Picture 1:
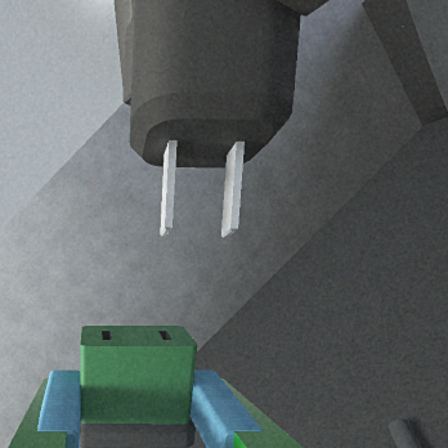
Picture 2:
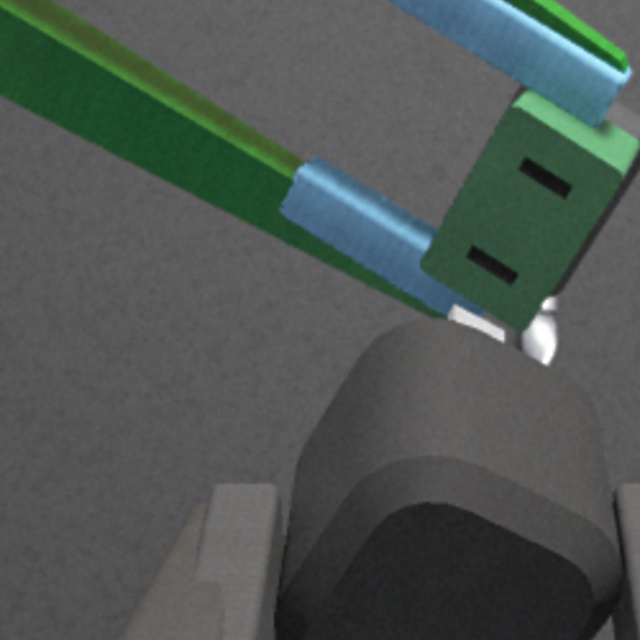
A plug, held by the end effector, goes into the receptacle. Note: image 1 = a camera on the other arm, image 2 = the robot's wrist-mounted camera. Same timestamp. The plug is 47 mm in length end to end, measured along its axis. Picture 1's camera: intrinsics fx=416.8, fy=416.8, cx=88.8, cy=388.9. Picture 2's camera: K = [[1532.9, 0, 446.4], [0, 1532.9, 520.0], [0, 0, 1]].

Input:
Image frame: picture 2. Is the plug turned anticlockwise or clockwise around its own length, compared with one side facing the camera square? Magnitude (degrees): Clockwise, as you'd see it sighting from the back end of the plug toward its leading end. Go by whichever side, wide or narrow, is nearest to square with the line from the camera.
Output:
30 degrees clockwise
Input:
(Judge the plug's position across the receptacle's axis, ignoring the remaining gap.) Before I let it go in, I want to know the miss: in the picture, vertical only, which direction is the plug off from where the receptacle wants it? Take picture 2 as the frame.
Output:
Down
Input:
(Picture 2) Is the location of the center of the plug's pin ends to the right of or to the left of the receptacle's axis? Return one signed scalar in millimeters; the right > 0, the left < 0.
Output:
-4
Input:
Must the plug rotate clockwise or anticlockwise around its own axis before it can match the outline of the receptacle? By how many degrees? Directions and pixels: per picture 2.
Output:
2 degrees anticlockwise
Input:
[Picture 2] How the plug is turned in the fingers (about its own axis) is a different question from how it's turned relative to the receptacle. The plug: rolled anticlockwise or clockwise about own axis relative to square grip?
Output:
clockwise
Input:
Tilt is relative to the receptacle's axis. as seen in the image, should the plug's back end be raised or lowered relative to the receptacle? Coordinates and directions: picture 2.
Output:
it should be raised.
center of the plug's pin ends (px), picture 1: [197, 233]
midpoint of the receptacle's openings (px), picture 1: [135, 335]
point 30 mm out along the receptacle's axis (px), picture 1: [142, 181]
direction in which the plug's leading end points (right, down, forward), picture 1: [-0.03, 0.99, 0.13]
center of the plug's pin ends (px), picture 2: [446, 365]
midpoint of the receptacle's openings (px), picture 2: [518, 222]
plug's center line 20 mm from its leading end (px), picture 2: [446, 461]
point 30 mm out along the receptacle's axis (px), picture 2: [464, 296]
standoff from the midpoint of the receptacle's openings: 21 mm
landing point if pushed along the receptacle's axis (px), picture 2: [484, 309]
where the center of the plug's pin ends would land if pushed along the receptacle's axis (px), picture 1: [188, 332]
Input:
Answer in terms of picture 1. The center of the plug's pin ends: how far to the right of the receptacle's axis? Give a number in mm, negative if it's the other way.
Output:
+11
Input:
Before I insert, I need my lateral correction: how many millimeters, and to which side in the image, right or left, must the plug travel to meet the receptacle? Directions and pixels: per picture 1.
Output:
11 mm, left
